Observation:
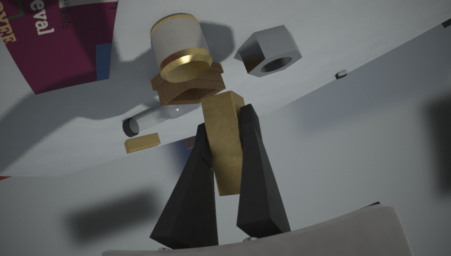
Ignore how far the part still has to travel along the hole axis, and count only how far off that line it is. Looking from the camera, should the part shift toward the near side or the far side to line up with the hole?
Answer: Far side
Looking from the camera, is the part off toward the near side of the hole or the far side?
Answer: Near side
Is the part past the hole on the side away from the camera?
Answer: No
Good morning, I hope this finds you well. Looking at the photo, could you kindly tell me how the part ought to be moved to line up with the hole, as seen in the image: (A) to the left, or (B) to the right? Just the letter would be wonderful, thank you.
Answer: A
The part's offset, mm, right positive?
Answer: 18.6 mm
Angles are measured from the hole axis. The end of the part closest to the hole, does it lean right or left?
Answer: It leans right.
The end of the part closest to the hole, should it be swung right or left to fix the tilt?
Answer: It should be swung left.
